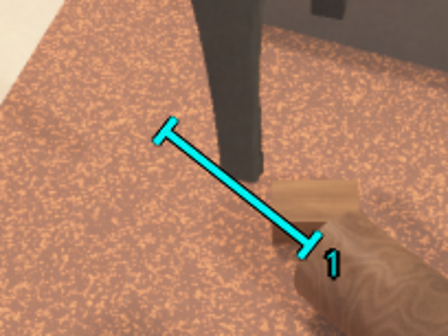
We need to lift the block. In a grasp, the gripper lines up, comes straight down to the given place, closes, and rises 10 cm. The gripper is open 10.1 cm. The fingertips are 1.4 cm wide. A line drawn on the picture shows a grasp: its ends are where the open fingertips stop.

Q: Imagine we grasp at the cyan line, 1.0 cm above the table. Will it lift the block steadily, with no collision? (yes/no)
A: no
